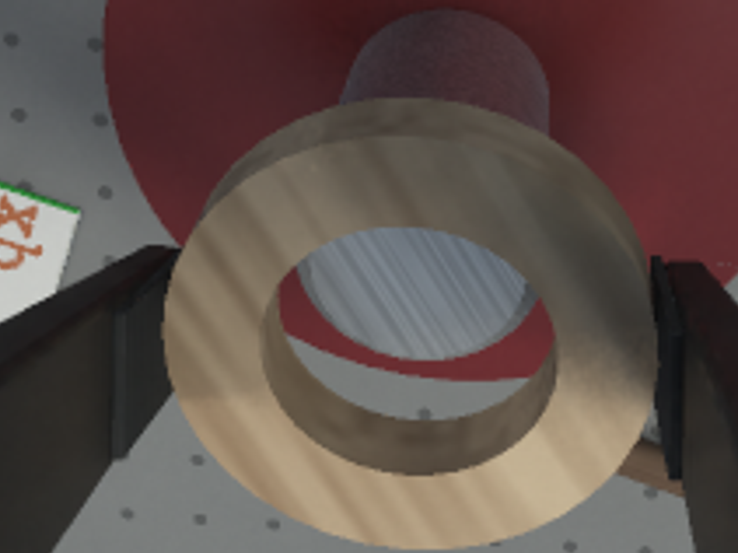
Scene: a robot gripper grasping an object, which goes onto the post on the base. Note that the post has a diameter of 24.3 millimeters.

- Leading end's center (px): [417, 305]
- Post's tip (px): [417, 267]
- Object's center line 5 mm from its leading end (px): [411, 340]
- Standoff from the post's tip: 0 mm
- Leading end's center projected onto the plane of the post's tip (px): [417, 303]
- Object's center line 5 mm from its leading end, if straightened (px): [411, 340]
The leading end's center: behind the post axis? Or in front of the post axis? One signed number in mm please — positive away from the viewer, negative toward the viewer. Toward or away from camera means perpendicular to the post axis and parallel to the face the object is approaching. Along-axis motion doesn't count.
+4
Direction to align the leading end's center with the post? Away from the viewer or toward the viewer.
Toward
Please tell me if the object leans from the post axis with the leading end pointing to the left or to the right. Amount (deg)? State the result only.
0°
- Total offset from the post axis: 4 mm
